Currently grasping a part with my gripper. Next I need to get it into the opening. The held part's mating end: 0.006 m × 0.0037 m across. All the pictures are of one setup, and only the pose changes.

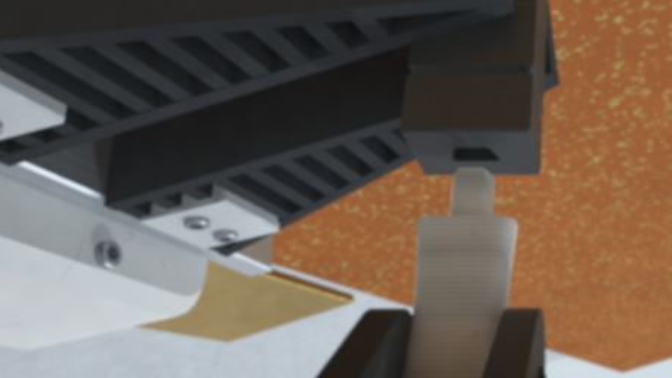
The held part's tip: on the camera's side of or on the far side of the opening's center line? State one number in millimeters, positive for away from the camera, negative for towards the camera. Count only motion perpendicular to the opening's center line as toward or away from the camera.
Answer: 0.0

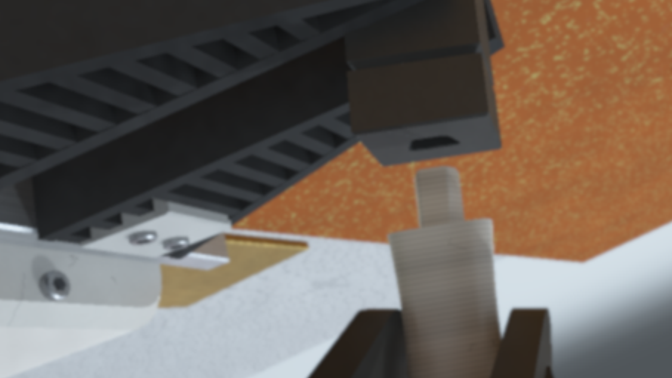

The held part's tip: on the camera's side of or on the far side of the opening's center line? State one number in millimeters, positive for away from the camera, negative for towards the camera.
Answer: -1.4

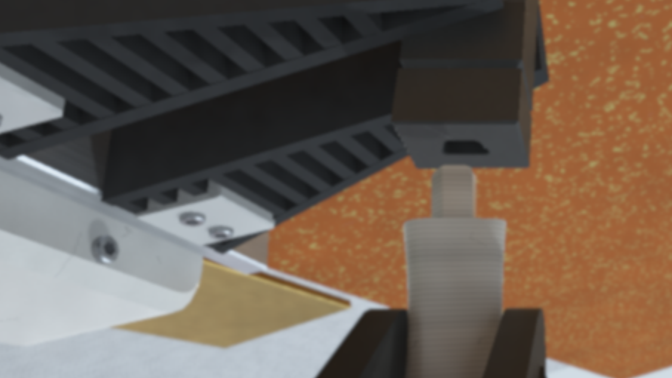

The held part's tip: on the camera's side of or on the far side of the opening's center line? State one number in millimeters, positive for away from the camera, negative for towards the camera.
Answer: -4.2
